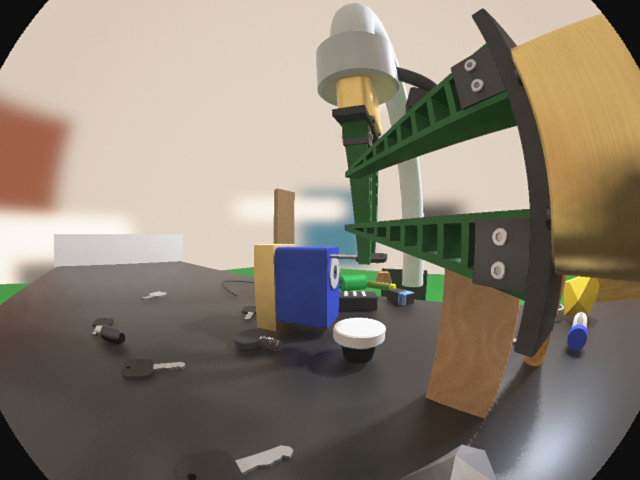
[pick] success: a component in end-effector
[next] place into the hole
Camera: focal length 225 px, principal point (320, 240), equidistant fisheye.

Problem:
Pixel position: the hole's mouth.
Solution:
(335, 272)
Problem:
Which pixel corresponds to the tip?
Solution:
(329, 256)
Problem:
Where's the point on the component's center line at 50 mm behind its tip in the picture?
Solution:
(386, 258)
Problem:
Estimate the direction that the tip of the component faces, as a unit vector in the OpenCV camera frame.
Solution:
[-0.93, -0.01, 0.37]
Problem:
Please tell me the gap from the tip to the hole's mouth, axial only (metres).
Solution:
0.0002 m
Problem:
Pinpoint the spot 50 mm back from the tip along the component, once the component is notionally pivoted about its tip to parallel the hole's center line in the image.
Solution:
(387, 257)
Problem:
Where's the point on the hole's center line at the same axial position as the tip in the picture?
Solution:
(335, 272)
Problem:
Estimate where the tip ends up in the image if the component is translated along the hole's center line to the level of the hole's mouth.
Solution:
(329, 256)
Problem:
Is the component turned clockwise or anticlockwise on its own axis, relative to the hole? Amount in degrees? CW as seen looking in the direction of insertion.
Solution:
Can't tell exactly from this view: somewhere between 23 degrees clockwise and 28 degrees anticlockwise. I'd look again from closer, or from another side.
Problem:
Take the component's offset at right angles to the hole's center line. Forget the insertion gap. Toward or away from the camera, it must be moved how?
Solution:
Away from the camera
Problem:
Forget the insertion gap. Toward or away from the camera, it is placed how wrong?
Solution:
Too much toward the camera
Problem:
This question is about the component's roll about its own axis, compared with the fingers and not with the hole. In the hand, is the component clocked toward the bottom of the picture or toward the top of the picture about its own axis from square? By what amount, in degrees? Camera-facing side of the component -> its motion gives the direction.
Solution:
Can't tell exactly from this view: probably between 32 degrees up and 19 degrees down. A closer look or another angle would help.
